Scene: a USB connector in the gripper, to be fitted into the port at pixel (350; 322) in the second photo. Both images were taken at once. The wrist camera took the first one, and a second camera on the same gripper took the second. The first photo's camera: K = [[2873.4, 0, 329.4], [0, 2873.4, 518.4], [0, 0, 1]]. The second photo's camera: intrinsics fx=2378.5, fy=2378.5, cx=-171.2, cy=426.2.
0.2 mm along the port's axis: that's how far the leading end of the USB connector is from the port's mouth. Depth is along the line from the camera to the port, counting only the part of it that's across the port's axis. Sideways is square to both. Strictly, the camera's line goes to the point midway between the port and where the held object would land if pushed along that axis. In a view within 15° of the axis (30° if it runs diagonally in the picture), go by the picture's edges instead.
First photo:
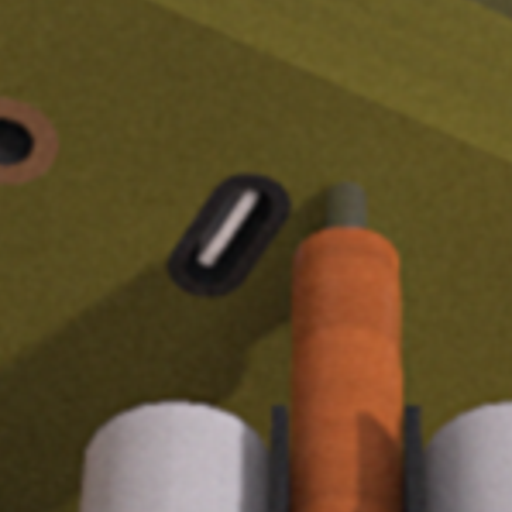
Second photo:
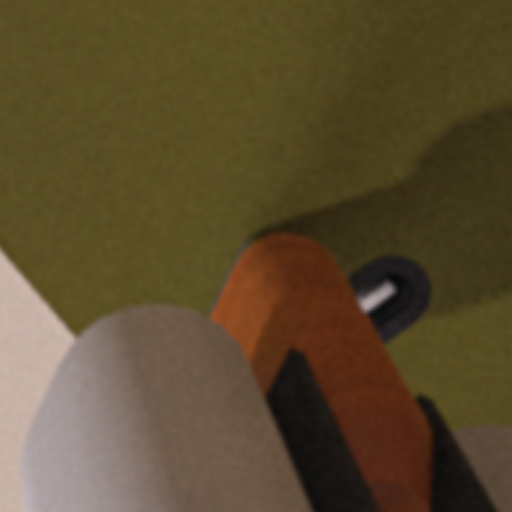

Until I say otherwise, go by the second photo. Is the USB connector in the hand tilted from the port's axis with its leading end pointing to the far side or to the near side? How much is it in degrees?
0 degrees
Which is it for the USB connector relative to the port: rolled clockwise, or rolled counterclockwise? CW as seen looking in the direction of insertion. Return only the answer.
counterclockwise
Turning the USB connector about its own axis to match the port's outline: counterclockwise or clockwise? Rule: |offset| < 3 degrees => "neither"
clockwise
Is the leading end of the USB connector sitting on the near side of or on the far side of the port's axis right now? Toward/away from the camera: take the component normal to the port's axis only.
near side
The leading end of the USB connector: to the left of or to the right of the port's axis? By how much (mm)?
5.3 mm left
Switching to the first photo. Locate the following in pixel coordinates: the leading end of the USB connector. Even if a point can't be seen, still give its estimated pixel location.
[346, 231]
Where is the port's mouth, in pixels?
[228, 236]
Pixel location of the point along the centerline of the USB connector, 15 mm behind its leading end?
[346, 394]
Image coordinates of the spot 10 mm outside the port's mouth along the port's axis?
[223, 342]
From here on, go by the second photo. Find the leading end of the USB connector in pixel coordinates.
[238, 291]
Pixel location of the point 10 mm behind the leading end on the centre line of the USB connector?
[265, 352]
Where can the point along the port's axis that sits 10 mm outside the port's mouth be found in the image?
[384, 385]
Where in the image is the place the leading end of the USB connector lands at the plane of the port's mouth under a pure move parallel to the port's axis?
[238, 290]
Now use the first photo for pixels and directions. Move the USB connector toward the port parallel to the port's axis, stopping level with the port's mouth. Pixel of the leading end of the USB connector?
[346, 229]
